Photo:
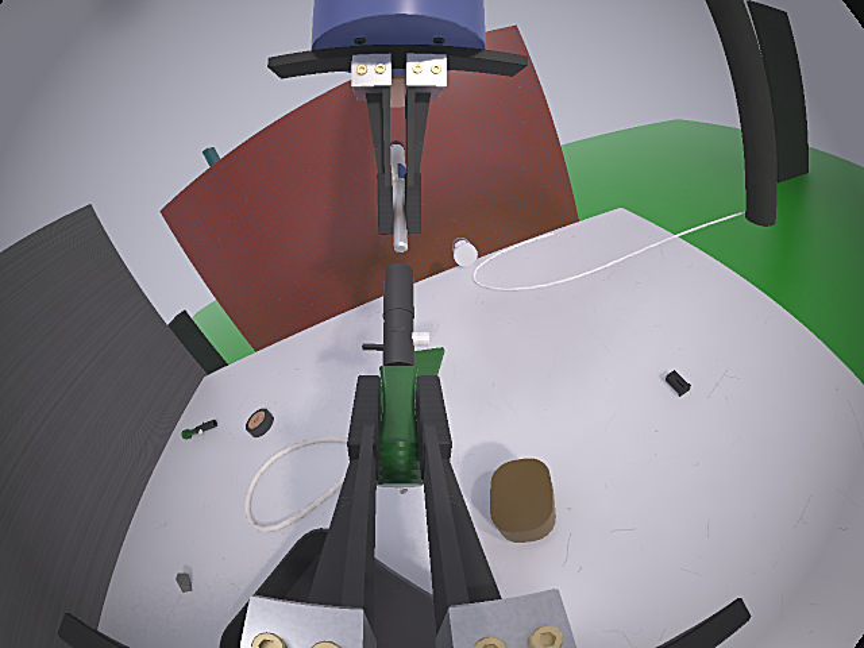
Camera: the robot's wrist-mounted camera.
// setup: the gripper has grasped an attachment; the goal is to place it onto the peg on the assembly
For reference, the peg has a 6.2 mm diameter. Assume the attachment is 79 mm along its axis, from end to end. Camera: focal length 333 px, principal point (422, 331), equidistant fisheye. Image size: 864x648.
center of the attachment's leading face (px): (399, 272)
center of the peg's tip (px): (401, 249)
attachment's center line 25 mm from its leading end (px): (398, 325)
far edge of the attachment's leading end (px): (399, 281)
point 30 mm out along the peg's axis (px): (404, 302)
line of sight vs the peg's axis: 43°
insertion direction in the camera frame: [-0.08, -0.84, 0.53]
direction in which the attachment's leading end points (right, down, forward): [-0.04, -0.85, 0.52]
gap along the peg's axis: 18 mm
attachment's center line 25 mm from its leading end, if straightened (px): (401, 325)
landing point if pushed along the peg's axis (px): (397, 242)
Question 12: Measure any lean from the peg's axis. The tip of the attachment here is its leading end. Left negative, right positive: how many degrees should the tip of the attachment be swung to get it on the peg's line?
-3°
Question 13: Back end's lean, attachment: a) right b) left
b
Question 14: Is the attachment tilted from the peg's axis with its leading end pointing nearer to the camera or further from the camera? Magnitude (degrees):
1° nearer
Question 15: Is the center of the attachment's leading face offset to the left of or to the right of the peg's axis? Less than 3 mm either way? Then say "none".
none
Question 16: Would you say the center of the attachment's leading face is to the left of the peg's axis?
yes
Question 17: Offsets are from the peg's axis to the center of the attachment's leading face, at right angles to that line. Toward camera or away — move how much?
4 mm away from the camera.
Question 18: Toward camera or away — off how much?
4 mm toward the camera.
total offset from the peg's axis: 5 mm
